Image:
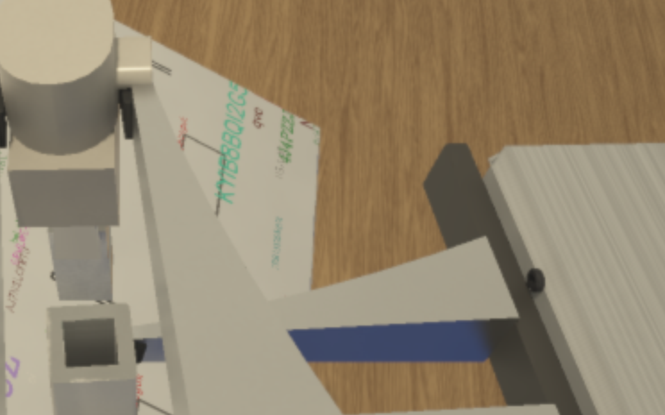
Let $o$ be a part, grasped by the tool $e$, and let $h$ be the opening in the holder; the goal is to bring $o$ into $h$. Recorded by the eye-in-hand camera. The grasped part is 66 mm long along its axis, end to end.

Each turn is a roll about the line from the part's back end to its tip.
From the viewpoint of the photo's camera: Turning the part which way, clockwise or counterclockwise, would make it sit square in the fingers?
counterclockwise
